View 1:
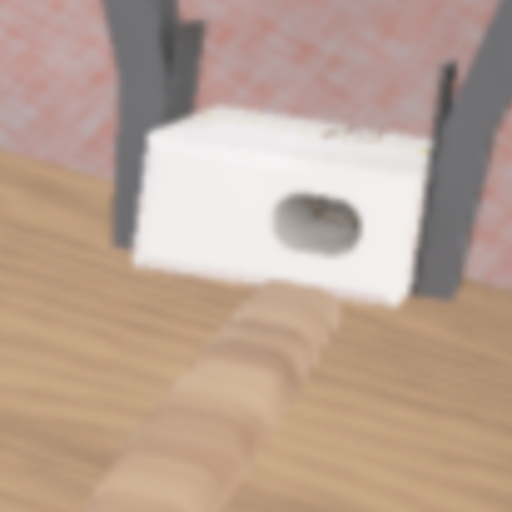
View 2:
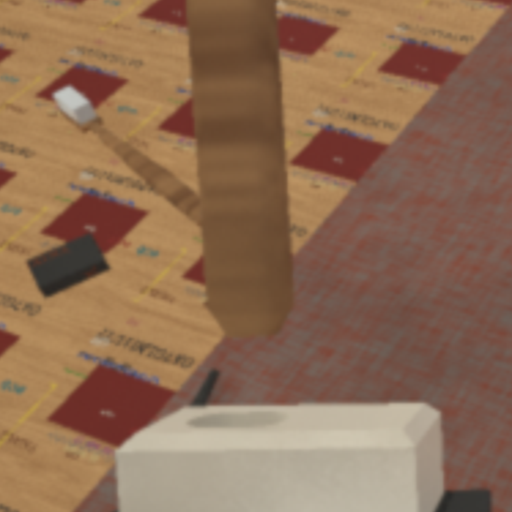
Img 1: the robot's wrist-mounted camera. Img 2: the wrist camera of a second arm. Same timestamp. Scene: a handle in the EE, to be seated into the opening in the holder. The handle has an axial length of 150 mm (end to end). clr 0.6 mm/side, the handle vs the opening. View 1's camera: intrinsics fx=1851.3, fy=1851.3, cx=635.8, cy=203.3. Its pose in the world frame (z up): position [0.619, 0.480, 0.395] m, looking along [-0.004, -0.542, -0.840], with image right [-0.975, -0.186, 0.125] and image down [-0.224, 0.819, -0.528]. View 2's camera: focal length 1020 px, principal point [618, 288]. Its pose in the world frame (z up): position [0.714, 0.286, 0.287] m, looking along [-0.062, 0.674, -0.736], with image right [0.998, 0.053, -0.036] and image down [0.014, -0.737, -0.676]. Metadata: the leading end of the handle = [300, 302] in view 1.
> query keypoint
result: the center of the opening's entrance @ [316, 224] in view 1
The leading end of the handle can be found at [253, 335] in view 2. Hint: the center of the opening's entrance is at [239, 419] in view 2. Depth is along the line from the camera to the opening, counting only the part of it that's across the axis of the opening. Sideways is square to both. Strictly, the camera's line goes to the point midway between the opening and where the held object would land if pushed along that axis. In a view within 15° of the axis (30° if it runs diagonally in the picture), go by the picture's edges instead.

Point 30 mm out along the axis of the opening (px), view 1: [270, 265]
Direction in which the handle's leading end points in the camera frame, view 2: [0.04, 1.00, 0.08]
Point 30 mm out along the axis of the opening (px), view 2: [225, 181]
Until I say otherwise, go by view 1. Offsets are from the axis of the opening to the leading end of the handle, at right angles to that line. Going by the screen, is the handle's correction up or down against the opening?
The correction is up on the screen.
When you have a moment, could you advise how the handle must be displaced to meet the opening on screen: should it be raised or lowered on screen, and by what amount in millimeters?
Raised, 8 mm
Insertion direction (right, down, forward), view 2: [0.01, 0.99, 0.11]
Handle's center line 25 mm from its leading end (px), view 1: [263, 353]
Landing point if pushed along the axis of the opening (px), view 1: [314, 287]
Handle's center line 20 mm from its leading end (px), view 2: [243, 184]
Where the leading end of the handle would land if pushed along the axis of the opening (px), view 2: [256, 404]
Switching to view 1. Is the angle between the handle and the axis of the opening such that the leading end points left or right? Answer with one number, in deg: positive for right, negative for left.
-1
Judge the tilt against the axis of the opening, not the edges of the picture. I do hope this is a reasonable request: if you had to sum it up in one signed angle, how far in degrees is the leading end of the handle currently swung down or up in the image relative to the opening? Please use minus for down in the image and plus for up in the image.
+2°
